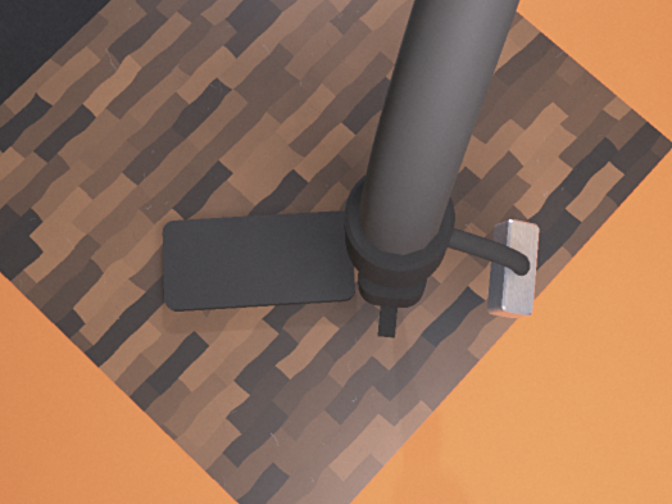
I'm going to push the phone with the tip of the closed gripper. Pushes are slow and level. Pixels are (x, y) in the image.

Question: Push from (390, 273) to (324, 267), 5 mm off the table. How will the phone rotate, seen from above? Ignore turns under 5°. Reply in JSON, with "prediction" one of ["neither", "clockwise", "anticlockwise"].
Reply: {"prediction": "neither"}
